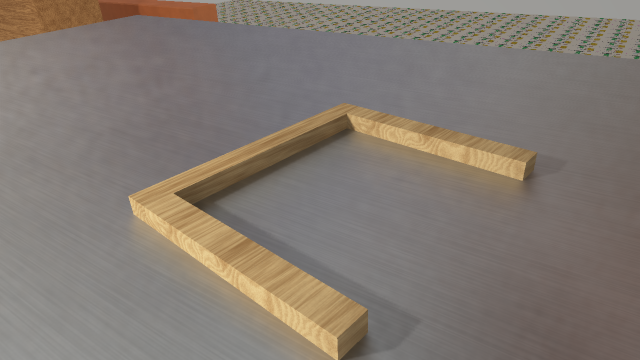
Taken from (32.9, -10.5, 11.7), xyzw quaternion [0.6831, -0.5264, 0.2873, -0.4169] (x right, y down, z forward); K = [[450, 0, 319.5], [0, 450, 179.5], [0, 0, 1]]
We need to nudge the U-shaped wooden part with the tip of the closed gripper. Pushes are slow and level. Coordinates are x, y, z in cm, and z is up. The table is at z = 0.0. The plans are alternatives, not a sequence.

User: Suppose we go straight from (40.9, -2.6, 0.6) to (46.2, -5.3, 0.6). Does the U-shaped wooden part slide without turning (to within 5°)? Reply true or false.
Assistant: false

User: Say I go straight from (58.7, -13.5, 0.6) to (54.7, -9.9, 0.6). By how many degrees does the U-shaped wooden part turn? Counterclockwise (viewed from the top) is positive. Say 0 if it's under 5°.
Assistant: -12
